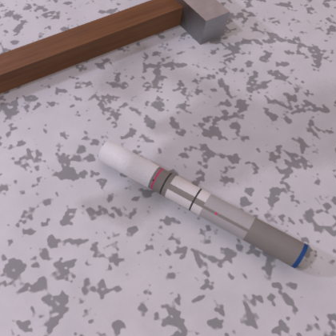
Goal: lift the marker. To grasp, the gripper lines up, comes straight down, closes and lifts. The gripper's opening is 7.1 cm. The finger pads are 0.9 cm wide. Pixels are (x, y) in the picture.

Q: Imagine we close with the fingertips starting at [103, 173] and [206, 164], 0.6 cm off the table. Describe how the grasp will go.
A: It's held firmly, and lifts cleanly.
